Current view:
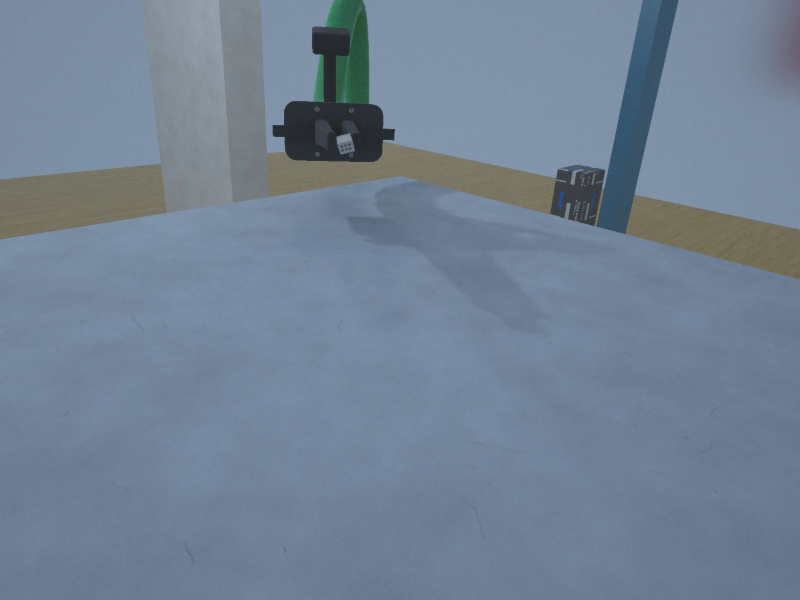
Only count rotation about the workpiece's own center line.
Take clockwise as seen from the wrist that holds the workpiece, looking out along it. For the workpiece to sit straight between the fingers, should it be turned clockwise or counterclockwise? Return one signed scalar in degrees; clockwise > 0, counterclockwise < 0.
-15
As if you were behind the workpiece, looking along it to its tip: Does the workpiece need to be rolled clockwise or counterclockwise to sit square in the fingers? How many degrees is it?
Counterclockwise, 15°
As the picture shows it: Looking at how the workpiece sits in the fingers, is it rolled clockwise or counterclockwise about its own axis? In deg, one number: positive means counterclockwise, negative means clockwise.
+15
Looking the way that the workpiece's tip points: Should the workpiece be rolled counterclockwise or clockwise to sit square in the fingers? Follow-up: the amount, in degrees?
Counterclockwise, 15°
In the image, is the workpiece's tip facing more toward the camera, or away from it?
Toward
